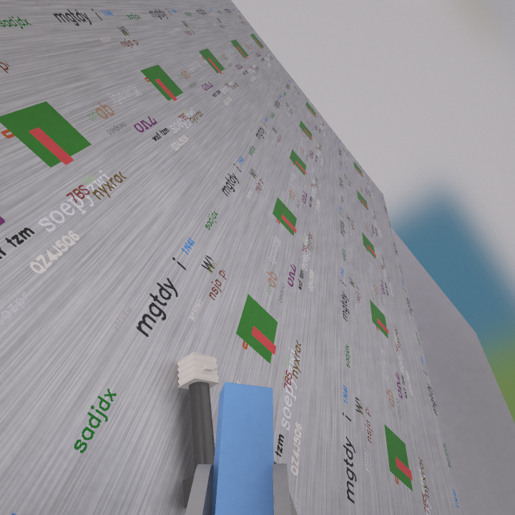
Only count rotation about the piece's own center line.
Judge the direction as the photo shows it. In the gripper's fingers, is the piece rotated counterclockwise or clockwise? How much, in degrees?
clockwise, 17°

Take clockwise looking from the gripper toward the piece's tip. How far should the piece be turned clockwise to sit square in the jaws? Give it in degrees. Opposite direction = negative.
-17
